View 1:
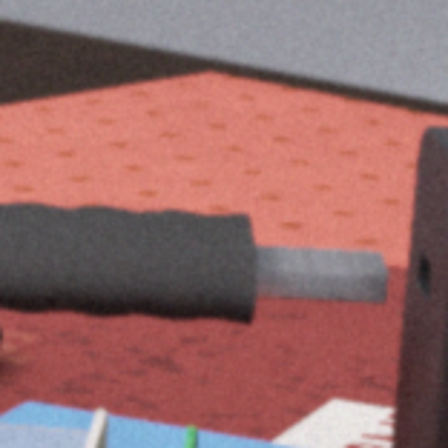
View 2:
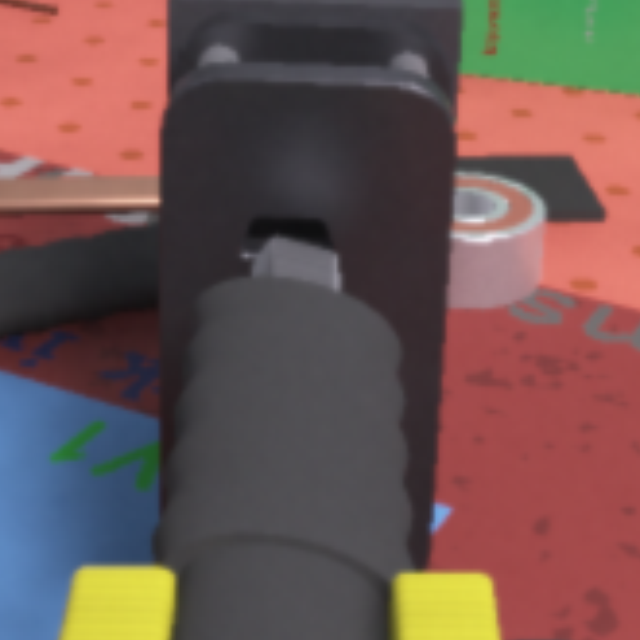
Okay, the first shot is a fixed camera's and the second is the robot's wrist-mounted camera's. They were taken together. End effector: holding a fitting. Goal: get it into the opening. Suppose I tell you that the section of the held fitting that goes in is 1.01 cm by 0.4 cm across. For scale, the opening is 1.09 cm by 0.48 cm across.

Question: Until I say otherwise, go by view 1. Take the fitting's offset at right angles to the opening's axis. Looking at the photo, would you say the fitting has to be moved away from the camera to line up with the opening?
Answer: Yes
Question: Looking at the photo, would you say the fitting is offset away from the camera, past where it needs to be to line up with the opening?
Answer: No
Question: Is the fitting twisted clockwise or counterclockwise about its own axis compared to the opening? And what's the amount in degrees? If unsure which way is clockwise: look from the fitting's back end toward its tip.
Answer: Clockwise, 14.5 degrees
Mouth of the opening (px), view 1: [424, 276]
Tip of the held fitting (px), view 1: [383, 275]
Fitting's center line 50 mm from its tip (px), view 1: [20, 256]
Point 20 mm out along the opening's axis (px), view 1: [280, 269]
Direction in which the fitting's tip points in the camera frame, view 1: [0.99, 0.04, 0.11]
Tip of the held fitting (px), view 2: [300, 258]
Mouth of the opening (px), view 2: [287, 237]
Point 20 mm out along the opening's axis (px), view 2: [280, 318]
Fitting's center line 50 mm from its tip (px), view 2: [288, 505]
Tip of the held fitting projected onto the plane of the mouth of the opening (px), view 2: [301, 236]
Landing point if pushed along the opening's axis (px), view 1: [426, 277]
